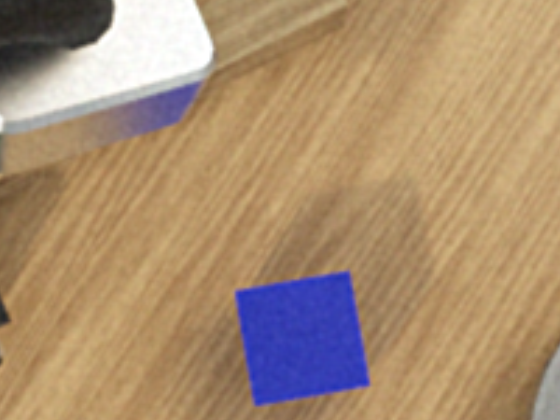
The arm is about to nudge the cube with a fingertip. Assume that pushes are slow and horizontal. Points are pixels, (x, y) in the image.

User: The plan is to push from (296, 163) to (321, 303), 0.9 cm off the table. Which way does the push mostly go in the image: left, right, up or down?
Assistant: down

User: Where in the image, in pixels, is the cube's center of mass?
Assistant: (301, 340)

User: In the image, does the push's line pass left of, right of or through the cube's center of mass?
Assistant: Right of it

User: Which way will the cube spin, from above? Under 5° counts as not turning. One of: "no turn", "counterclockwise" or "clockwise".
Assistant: clockwise
